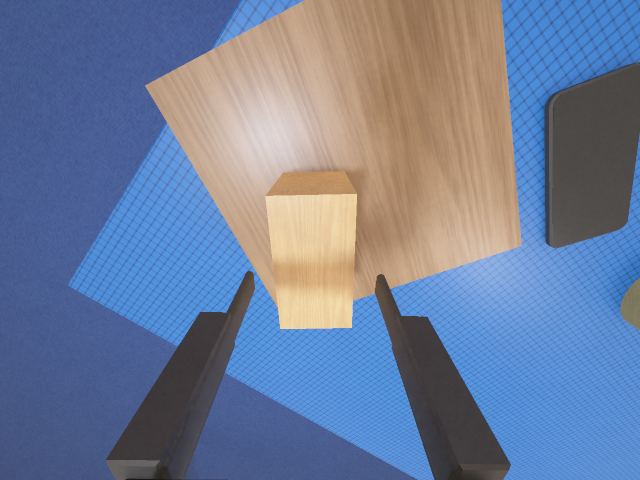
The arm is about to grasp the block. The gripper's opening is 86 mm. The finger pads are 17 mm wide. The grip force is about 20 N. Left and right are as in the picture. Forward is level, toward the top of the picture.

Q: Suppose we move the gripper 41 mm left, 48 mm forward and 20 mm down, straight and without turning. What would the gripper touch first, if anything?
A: The block

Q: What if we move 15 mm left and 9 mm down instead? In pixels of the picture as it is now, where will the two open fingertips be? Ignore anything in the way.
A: [237, 274] and [352, 276]

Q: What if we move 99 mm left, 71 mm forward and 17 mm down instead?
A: [98, 174] and [230, 178]
